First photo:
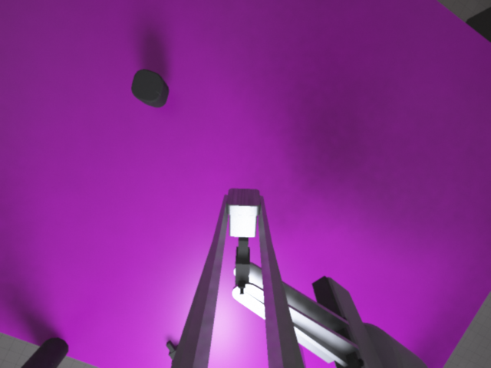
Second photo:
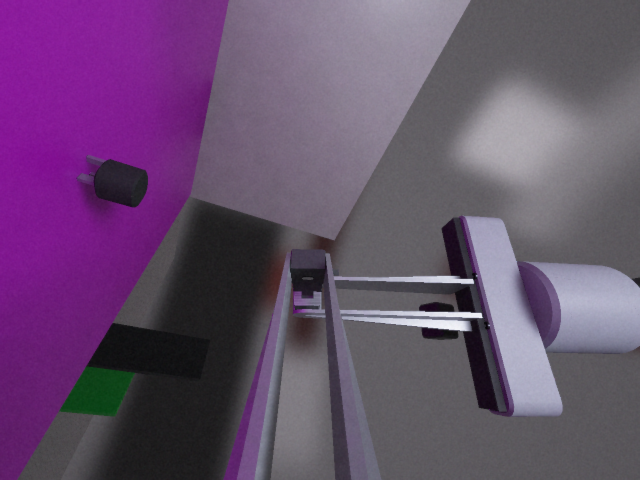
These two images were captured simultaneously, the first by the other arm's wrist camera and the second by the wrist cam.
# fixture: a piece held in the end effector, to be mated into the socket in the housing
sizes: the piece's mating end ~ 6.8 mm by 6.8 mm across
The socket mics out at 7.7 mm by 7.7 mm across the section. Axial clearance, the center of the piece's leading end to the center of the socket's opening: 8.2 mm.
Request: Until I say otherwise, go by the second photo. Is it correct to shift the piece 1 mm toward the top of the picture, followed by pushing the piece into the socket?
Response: Yes. It's already straight, so go ahead.
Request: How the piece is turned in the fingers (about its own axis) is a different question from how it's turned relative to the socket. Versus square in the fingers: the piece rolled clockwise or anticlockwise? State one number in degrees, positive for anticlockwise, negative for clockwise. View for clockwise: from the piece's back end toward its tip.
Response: 0.0
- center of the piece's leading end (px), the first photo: (243, 237)
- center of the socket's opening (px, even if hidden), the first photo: (242, 227)
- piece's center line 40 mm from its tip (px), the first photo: (242, 278)
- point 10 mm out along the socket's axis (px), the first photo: (242, 239)
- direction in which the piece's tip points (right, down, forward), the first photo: [0.02, -0.90, -0.44]
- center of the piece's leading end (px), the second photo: (307, 290)
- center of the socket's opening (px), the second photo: (307, 292)
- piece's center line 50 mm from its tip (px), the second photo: (308, 262)
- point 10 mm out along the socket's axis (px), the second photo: (307, 288)
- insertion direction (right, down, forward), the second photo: [-0.03, 0.45, 0.89]
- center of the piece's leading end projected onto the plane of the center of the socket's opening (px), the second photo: (307, 293)
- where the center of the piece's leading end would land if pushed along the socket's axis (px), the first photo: (243, 227)
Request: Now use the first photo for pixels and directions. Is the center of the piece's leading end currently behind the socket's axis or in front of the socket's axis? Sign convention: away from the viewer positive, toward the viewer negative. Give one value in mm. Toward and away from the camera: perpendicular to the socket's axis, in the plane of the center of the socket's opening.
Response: 0
